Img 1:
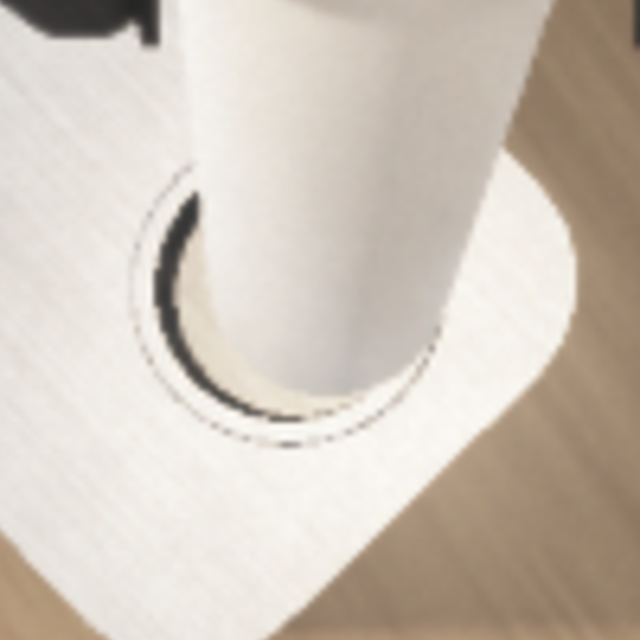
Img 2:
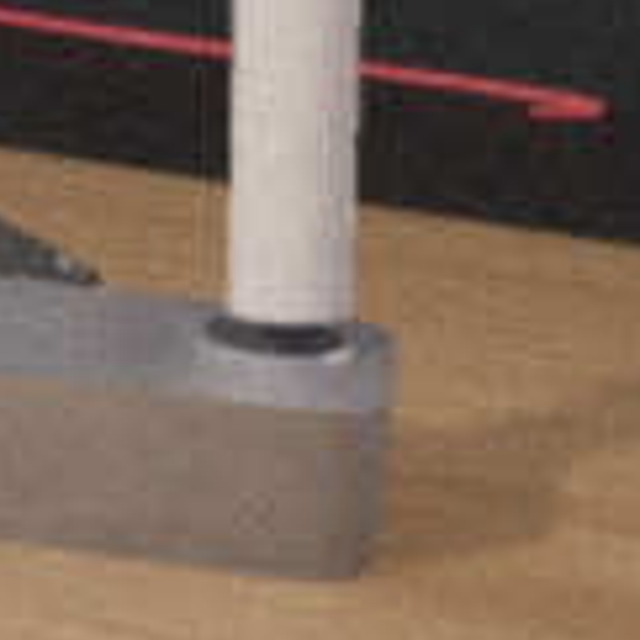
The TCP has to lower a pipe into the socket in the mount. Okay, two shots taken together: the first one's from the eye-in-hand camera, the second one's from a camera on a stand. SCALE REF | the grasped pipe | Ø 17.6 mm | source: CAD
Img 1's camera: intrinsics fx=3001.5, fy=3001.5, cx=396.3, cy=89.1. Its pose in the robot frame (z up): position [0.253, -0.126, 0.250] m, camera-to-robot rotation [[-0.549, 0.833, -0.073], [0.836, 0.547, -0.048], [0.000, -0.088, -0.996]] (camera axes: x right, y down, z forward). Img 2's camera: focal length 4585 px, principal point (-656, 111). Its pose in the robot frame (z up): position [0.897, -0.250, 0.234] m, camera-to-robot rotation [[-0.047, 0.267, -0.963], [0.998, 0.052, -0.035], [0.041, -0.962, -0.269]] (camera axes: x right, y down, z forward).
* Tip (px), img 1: (329, 277)
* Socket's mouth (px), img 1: (288, 286)
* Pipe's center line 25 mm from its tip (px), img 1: (337, 209)
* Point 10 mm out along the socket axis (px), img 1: (283, 283)
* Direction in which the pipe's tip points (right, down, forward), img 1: [-0.04, 0.24, 0.97]
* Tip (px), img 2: (289, 312)
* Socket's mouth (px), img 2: (274, 335)
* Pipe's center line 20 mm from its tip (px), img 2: (292, 177)
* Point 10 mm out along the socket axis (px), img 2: (280, 270)
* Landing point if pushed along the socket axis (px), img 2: (287, 331)
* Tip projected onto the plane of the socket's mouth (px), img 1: (330, 278)

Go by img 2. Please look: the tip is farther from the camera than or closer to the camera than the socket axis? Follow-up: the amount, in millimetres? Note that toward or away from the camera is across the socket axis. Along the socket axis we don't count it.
2.6 mm farther

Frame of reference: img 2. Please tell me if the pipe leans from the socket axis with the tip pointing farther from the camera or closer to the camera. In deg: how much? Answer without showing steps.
8.0° closer

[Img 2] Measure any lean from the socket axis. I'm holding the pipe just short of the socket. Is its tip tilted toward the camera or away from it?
Toward the camera.

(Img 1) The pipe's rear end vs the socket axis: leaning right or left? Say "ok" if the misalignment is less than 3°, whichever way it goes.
ok

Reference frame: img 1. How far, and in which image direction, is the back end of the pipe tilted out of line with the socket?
2.4° to the right
